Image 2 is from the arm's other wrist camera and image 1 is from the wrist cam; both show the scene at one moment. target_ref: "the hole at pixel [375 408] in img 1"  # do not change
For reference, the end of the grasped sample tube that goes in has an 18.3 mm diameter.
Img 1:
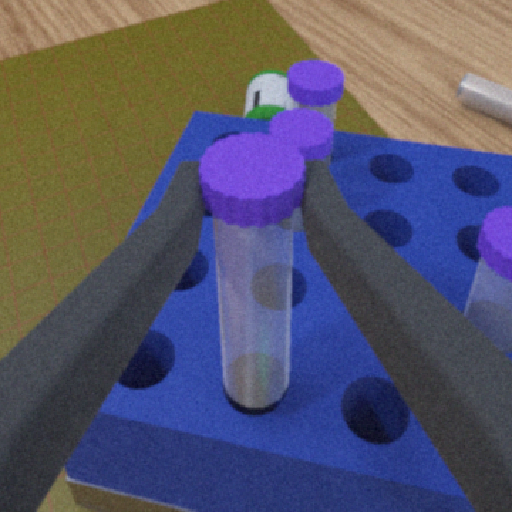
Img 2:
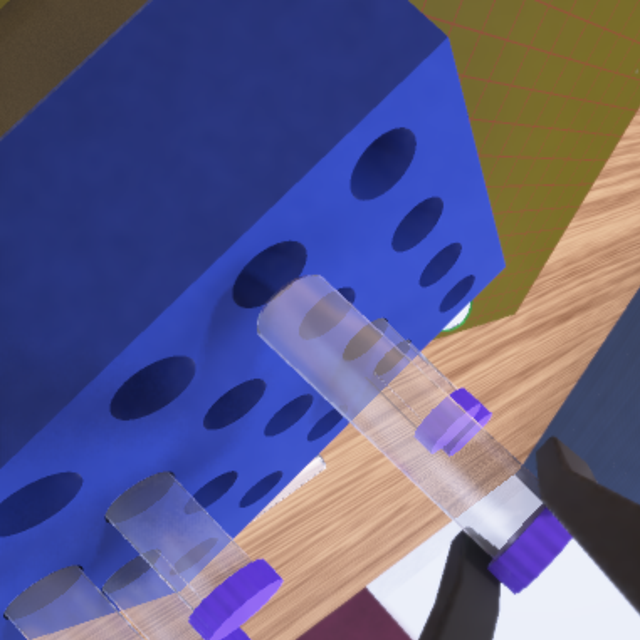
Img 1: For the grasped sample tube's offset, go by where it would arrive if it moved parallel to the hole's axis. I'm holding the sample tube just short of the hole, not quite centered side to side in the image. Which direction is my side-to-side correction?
Rightward.
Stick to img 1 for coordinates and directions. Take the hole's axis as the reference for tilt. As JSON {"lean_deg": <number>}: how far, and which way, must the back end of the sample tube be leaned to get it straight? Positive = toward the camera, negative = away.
{"lean_deg": 2}
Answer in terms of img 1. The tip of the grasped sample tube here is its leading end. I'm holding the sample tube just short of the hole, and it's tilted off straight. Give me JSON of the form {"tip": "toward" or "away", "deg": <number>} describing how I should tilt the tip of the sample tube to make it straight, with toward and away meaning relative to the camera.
{"tip": "away", "deg": 2}
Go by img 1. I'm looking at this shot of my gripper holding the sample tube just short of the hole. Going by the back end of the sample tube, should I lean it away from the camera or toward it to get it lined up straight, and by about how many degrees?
Toward the camera, 2°
